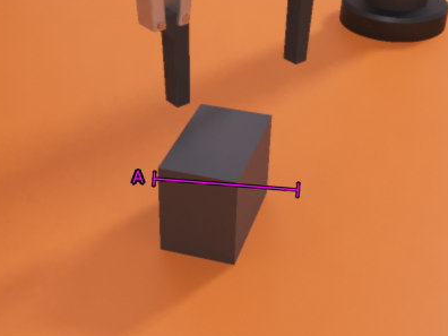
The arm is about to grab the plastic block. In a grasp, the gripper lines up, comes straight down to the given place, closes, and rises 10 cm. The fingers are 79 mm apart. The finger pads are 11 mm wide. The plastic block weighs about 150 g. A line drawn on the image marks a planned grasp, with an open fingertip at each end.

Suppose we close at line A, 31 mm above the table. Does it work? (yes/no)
yes
